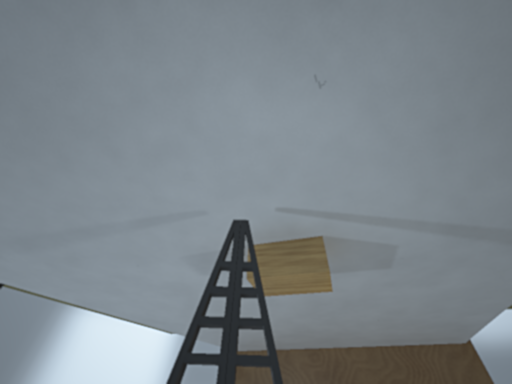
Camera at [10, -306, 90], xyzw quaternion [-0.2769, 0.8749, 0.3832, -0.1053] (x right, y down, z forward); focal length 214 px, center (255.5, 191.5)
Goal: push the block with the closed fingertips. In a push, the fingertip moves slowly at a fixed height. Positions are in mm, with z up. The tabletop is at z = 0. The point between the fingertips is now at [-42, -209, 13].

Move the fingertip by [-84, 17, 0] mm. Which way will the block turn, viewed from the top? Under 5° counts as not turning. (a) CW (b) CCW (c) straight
a

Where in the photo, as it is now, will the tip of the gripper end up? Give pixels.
[317, 266]

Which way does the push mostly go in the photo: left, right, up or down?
right

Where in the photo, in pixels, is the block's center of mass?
[290, 268]
